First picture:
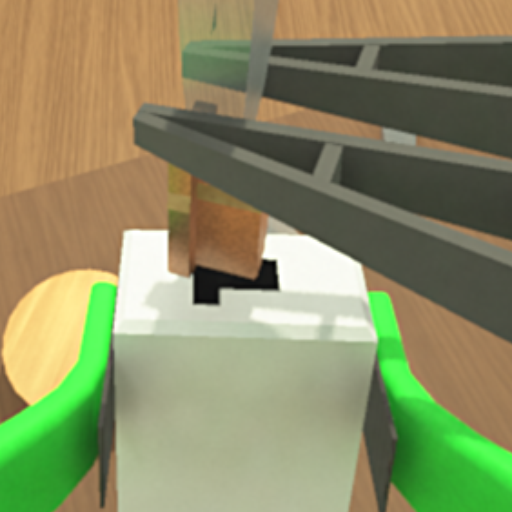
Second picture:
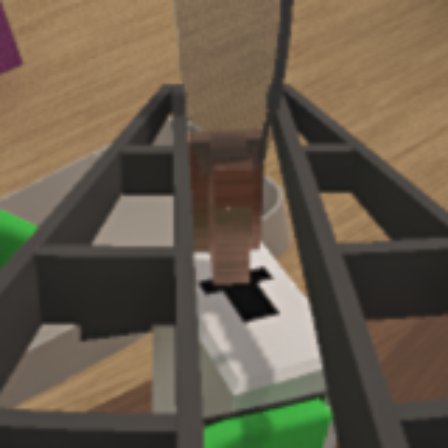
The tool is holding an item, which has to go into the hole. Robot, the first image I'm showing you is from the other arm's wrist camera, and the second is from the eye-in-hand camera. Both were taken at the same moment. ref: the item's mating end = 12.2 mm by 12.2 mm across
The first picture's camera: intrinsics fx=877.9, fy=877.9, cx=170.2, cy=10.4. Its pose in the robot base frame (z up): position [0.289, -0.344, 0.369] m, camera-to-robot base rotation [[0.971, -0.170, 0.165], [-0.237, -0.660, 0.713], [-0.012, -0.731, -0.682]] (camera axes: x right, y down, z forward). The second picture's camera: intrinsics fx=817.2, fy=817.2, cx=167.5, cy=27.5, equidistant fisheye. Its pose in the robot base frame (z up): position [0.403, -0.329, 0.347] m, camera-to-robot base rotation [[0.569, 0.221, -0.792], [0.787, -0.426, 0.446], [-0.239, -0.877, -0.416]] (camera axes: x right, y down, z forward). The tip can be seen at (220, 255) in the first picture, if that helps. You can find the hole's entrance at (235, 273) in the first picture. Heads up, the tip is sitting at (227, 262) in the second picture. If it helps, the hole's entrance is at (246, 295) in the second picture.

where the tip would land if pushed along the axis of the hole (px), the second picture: (225, 290)
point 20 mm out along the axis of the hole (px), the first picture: (242, 168)
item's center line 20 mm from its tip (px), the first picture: (225, 147)
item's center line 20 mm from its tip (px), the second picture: (229, 161)
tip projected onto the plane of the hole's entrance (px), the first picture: (218, 286)
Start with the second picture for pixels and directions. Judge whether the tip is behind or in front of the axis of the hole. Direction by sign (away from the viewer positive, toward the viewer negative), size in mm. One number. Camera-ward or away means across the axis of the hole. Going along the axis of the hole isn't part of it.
+1.2
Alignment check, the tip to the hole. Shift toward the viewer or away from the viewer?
toward
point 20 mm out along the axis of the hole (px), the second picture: (253, 199)
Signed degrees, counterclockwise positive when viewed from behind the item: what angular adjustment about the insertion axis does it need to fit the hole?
+17
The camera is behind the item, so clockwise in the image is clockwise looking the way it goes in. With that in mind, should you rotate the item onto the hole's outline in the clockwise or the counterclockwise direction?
Rotate it in the counterclockwise direction.
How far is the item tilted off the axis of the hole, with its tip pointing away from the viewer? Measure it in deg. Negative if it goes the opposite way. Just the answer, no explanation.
+1
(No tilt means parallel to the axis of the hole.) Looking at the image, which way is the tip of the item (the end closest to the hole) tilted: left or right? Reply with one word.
right
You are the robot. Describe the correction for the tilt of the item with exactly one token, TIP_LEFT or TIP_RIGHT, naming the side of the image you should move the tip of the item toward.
TIP_LEFT
